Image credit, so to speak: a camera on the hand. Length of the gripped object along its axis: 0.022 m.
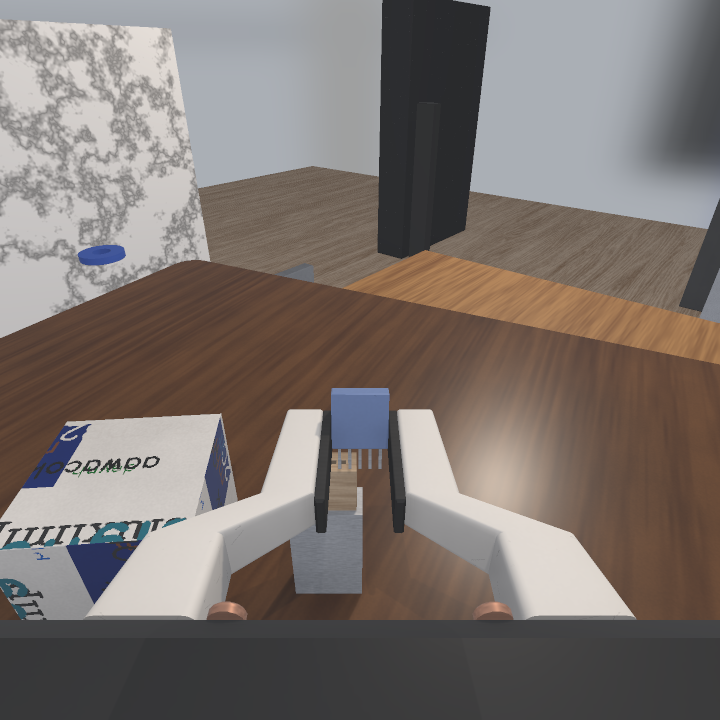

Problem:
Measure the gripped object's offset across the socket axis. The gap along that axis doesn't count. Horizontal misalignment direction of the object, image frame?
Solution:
right

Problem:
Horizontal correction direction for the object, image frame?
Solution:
left

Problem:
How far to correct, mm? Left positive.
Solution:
9 mm

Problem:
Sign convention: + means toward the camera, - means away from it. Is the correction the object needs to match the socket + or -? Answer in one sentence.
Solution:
The correction is -.

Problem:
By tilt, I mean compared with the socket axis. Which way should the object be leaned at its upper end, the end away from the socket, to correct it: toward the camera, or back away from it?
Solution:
Toward the camera
